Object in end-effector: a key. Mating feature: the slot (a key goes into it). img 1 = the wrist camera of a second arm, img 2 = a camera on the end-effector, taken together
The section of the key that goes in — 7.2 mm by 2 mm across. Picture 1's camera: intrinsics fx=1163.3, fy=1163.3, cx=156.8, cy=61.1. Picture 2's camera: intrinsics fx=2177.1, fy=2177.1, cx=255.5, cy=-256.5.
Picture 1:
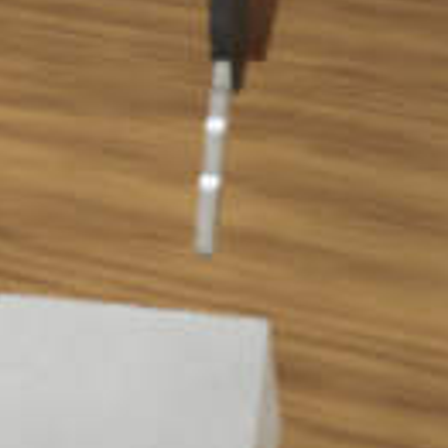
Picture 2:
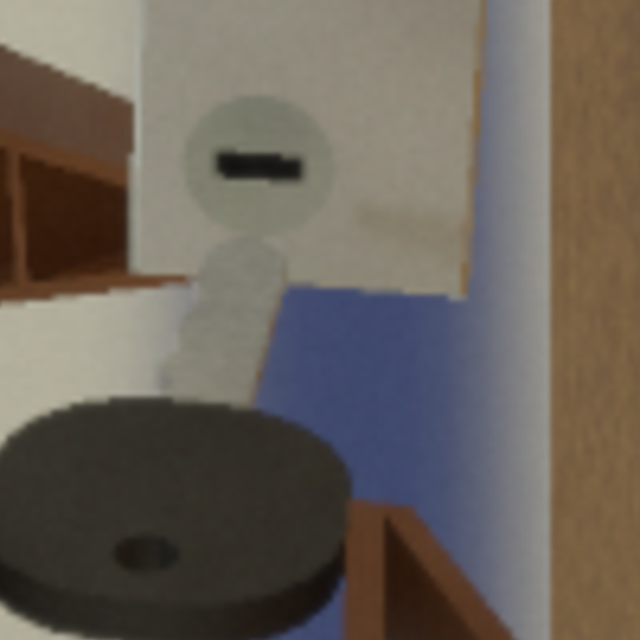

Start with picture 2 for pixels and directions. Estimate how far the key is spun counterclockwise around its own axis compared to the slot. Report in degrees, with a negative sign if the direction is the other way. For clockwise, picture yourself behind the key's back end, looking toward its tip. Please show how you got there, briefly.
Across its tip, its midline runs from (233, 247) to (260, 249)
Matched to the slot, that would run from (233, 247) to (260, 249)
So it's rolled about 0°
=> 0
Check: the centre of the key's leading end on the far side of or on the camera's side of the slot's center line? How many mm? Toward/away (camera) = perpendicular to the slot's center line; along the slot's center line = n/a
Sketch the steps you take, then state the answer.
Picture 2: tip at (247, 248), slot at (258, 166)
Picture 1: tip at (204, 255), slot at (178, 349)
Let g be the gap along the axis, d the offset away from picture 2's camera, and s the offset to the right in picture 2
s ≈ 0.3 mm
In picture 2 it looks 6.6 mm out along the axis: 0.43 g + 0.9 d = 6.6
In picture 1 it looks 11.8 mm out along the axis: 0.92 g + 0.12 d - 0.37 s = 11.8
Solving: g = 12.8 mm, d = 1.2 mm
=> Far side, 1.2 mm
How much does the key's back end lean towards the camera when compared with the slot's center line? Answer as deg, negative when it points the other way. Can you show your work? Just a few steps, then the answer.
If it were straight, the key would be seen about 28° from end-on
It's seen about 26° from end-on
Its back end leans 28 - 26 = 2° towards the camera, so its tip points away from the camera
=> +2
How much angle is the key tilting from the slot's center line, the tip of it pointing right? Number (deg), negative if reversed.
+3
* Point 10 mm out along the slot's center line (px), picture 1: (191, 274)
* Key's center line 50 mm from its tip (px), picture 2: (134, 609)
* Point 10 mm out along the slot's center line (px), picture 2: (249, 219)
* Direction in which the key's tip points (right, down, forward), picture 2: [0.13, -0.20, 0.97]
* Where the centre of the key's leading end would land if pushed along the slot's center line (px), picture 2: (259, 179)
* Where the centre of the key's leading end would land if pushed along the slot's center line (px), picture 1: (189, 350)
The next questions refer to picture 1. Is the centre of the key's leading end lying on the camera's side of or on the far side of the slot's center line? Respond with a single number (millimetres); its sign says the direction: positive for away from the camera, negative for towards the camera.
-0.1
